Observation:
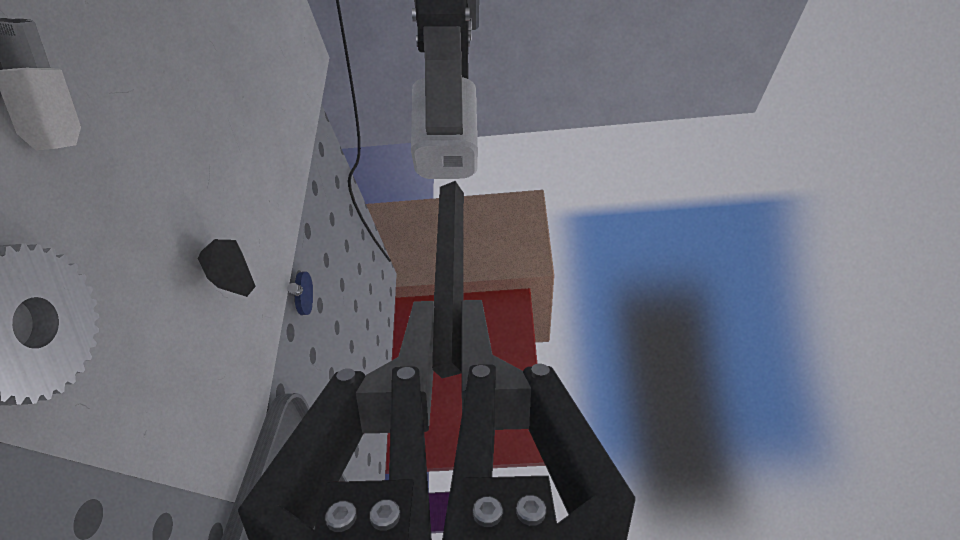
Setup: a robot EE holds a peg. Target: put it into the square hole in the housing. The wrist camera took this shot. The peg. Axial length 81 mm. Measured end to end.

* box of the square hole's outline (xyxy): [442, 156, 462, 166]

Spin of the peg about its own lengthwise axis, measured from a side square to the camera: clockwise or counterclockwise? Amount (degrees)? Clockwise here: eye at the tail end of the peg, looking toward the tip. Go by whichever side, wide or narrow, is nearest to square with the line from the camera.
counterclockwise, 30°
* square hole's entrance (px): (452, 161)
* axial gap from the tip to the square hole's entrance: 15.0 mm
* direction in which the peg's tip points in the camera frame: [-0.02, -0.76, 0.65]
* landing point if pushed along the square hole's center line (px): (451, 156)
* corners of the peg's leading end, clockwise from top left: (439, 186), (455, 180), (463, 192), (448, 198)
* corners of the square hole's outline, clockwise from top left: (442, 156), (461, 156), (462, 166), (443, 166)

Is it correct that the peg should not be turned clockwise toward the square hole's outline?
No

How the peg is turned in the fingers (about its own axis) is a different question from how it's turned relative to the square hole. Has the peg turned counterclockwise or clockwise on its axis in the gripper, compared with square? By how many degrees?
counterclockwise, 26°

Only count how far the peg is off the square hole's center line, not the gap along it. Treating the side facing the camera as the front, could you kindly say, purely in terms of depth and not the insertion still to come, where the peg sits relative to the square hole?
In front of it

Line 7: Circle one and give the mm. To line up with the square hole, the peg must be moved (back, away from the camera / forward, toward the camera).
Back, away from the camera, 3.5 mm

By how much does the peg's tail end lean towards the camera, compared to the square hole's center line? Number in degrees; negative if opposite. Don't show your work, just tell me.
21

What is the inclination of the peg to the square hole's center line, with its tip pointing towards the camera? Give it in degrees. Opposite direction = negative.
-21
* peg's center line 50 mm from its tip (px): (449, 288)

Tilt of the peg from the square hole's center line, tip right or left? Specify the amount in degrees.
right, 1°
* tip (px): (451, 189)
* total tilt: 21°
